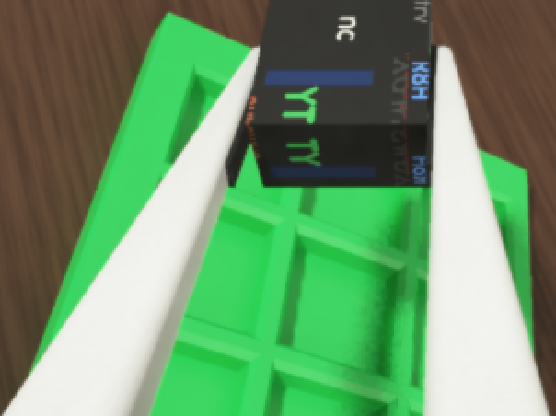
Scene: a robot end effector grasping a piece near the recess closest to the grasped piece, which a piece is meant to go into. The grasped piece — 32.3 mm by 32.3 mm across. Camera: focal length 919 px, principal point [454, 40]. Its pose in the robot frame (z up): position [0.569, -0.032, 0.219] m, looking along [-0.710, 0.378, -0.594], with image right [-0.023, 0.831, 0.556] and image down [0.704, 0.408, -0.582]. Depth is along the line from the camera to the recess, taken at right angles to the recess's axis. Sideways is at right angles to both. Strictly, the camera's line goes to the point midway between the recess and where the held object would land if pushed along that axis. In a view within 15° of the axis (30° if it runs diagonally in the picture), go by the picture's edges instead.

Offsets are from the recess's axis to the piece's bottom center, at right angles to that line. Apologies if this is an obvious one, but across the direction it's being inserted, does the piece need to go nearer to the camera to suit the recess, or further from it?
further

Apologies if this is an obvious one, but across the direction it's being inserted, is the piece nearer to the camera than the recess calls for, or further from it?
nearer

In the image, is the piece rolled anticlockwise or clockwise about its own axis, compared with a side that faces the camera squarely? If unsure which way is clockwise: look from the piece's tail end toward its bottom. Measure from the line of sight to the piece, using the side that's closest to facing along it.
Clockwise

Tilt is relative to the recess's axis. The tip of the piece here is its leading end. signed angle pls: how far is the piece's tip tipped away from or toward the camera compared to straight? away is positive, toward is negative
+19.2°

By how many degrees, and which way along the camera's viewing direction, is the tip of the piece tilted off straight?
19.2° away from the camera

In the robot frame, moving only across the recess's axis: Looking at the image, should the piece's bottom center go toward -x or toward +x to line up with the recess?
-x

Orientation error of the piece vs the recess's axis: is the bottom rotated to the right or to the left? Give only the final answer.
Right

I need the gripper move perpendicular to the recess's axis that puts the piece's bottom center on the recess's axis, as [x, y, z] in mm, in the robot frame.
[-6.0, -0.9, 0.0]

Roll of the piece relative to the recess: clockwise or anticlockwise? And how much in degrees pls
Anticlockwise, 2.2°

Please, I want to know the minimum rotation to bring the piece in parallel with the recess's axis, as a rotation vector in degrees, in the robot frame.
[-34, -3, 0]

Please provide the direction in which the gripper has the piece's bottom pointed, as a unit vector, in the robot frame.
[-0.05, 0.55, -0.83]

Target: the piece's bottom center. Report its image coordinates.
[352, 121]

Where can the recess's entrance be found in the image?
[210, 254]

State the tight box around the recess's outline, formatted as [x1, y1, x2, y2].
[131, 180, 278, 332]

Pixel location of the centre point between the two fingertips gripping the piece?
[352, 55]

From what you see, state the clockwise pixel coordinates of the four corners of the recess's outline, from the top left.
[165, 180], [278, 222], [257, 332], [131, 292]

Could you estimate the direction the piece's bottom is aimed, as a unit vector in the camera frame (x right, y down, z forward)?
[0.00, 0.67, 0.74]

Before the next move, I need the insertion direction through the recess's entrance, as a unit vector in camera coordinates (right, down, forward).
[-0.56, 0.58, 0.59]

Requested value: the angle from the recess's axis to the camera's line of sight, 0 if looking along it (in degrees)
34.2°

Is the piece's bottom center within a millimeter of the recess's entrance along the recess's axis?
No

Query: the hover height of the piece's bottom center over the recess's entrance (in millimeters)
74.5 mm

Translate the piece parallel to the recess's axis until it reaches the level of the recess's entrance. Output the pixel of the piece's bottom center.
[208, 276]

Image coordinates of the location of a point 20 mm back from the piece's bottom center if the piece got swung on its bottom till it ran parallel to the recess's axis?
[403, 66]

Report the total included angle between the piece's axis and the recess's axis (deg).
33.8°
